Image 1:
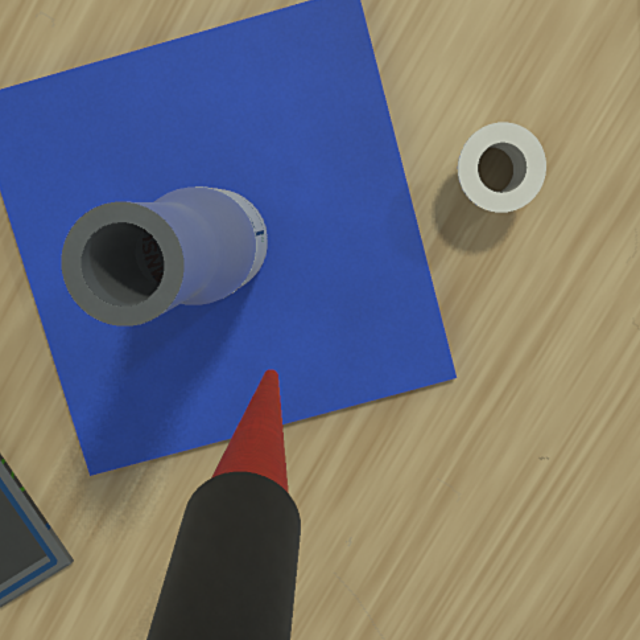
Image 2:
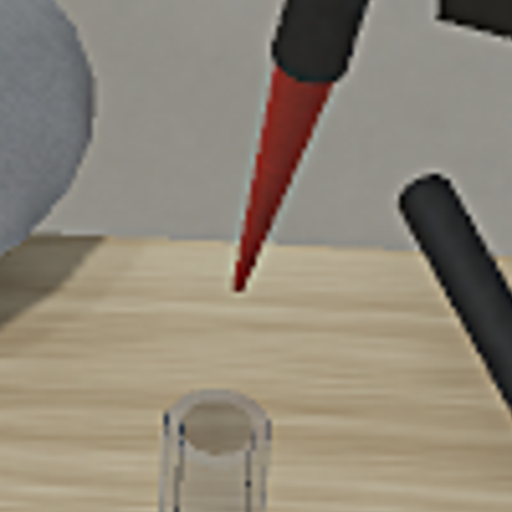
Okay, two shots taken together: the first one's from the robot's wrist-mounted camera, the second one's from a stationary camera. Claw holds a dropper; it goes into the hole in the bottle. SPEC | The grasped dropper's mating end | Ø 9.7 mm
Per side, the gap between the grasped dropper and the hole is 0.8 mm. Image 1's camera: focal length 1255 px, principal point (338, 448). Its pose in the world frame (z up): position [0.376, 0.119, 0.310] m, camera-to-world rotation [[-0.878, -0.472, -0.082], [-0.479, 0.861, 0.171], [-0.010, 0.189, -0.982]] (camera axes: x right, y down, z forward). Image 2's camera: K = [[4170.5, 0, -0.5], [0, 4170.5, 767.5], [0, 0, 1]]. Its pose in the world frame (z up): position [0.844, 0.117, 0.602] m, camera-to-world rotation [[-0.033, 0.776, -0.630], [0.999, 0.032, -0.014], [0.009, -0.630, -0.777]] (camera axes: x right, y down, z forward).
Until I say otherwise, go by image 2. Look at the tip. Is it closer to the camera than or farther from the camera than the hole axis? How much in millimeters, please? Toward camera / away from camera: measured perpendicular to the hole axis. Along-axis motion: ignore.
Farther, 25 mm
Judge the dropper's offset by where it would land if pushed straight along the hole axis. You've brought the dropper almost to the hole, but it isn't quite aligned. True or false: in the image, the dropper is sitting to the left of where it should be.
False
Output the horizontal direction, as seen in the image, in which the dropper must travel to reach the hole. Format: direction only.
left
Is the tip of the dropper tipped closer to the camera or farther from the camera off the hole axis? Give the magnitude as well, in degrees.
Closer, 6°
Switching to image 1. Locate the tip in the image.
(271, 376)
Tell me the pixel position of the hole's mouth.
(122, 264)
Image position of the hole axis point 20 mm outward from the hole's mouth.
(92, 272)
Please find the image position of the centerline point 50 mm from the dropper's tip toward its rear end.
(237, 550)
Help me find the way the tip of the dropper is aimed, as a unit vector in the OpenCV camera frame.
[0.02, -0.39, 0.92]
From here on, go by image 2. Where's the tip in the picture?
(237, 288)
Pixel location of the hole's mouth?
(217, 427)
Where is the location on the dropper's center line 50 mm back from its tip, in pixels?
(318, 29)
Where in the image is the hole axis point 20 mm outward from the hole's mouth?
(223, 335)
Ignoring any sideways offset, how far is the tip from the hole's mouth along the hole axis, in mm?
6 mm
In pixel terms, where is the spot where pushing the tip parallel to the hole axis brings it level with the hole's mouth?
(235, 314)
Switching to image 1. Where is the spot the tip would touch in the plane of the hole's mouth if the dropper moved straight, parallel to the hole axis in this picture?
(273, 370)
